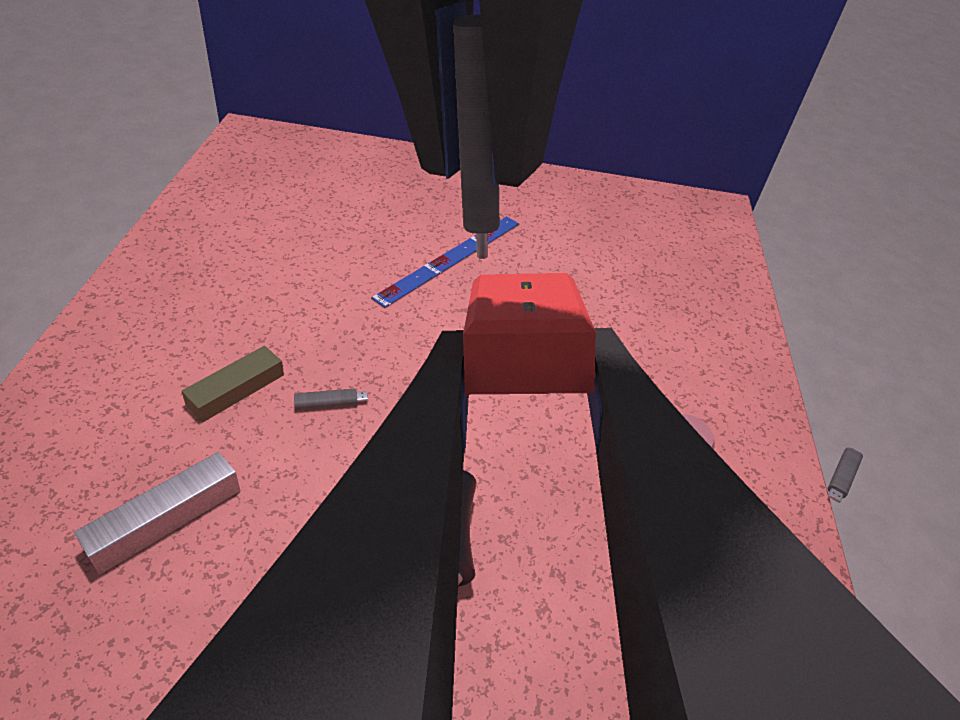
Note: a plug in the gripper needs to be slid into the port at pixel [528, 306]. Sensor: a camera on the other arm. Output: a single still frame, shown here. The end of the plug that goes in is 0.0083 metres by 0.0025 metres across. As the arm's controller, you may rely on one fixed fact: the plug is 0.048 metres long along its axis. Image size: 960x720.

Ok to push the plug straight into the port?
Not yet. Swing the plug's rear end 16.6° away from the viewer, pivoting on its tip. Shift the plug 10 mm to the right and 4 mm toward the viewer. Then guide it straight in.
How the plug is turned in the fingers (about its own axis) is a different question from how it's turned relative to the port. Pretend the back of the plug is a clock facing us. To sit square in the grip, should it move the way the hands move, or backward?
It should move the way the hands move, 25.1°.
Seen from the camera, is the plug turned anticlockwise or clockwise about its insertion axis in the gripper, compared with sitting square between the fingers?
Anticlockwise
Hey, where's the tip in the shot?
(482, 251)
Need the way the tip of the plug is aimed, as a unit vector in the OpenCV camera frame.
[0.03, 0.81, 0.59]
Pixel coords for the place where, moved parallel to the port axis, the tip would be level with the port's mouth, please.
(483, 302)
